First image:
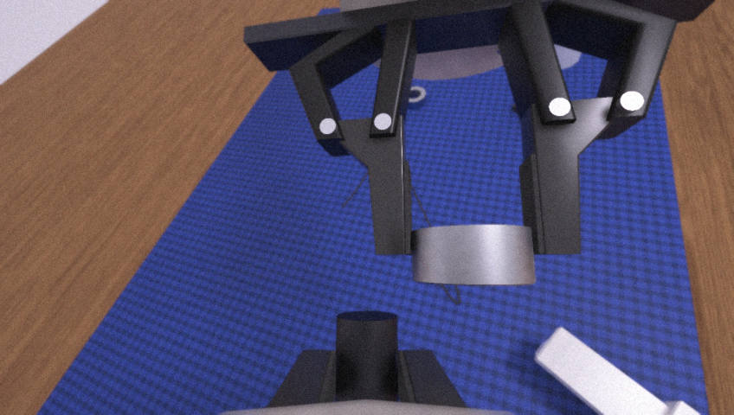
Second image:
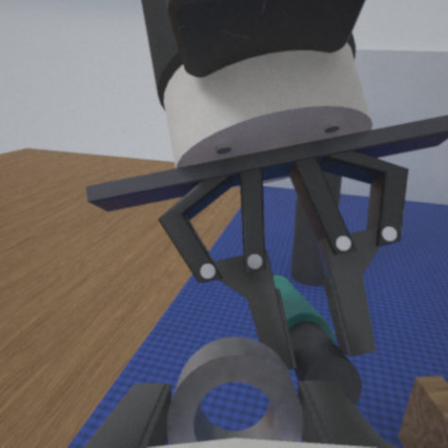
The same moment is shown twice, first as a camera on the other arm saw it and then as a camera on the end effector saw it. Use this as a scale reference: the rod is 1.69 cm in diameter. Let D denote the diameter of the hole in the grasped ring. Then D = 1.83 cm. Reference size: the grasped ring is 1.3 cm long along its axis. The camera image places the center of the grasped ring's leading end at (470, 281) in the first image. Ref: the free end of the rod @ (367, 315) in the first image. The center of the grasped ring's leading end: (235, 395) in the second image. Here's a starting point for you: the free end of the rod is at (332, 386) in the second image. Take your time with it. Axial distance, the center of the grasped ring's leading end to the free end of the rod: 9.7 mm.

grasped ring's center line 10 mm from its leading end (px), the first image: (468, 242)
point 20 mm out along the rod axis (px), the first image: (367, 243)
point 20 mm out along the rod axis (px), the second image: (357, 427)
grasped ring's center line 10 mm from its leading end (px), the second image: (235, 416)
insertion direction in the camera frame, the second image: [-0.02, 0.01, 1.00]
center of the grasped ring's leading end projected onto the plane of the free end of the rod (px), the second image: (235, 378)
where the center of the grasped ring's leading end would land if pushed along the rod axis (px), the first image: (472, 320)
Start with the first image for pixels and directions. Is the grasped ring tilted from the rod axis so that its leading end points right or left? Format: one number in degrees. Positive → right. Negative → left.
0
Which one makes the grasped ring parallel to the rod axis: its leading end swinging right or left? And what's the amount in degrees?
0°
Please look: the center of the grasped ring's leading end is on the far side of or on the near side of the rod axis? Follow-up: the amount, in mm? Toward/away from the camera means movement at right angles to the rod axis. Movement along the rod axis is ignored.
4.0 mm to the near side
